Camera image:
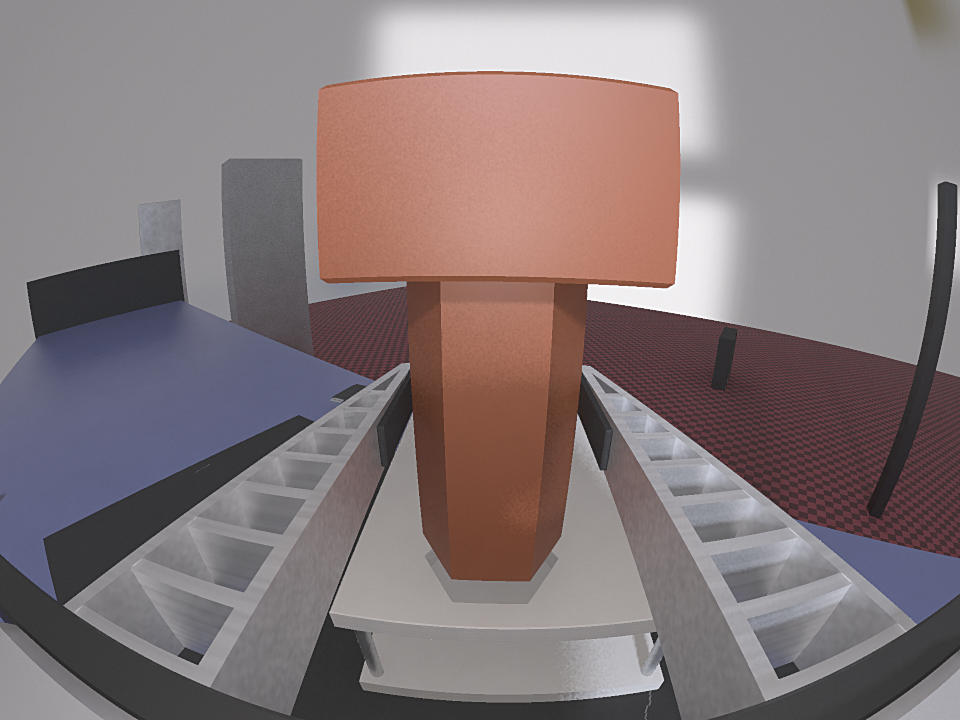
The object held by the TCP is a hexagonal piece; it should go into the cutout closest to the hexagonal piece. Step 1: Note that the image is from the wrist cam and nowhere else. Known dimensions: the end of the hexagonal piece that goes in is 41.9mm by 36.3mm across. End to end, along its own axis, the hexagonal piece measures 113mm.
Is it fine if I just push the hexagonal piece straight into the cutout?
Yes. It's lined up and straight, so slide it straight in.
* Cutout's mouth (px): (491, 558)
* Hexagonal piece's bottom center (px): (492, 536)
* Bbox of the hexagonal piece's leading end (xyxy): [426, 499, 557, 581]
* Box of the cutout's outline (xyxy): [427, 521, 555, 603]
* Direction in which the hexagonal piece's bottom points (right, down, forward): [0.00, 0.95, 0.31]
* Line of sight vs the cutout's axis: 44°
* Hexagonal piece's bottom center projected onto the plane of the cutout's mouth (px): (491, 559)
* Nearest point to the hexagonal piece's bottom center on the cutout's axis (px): (491, 536)
